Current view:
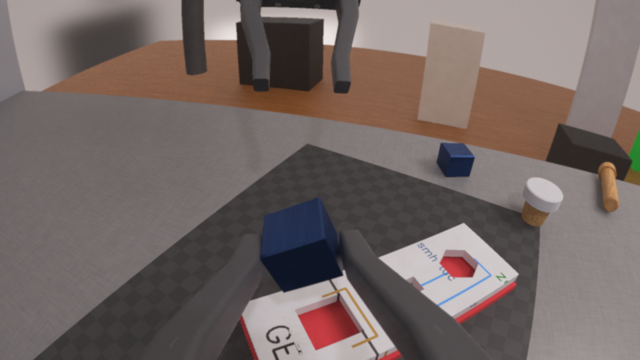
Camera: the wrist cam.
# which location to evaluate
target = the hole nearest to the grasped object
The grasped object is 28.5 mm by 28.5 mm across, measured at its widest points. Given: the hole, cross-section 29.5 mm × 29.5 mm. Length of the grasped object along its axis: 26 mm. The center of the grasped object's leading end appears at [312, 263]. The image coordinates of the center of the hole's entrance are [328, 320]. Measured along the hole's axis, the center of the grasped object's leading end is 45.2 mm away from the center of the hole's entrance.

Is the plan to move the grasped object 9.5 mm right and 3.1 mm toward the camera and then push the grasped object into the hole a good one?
No. Swing the grasped object's top 21° right, pivoting on its leading end. Twist it 21° counterclockwise, as seen from its top. Then make that move, and slide it straight in.
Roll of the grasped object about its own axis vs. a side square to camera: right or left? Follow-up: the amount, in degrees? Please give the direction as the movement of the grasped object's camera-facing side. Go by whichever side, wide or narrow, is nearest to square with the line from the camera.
Left, 18°
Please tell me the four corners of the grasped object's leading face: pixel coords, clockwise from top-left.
[286, 252], [336, 236], [342, 276], [286, 292]
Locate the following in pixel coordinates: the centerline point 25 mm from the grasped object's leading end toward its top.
[291, 226]
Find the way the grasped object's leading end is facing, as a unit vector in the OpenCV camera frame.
[0.35, 0.79, 0.51]
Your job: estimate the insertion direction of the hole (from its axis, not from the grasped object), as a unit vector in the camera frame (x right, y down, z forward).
[-0.02, 0.83, 0.56]
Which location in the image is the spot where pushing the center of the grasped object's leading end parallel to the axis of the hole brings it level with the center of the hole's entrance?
[312, 315]
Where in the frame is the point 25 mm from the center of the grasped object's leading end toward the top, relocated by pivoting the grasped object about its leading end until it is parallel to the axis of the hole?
[312, 224]
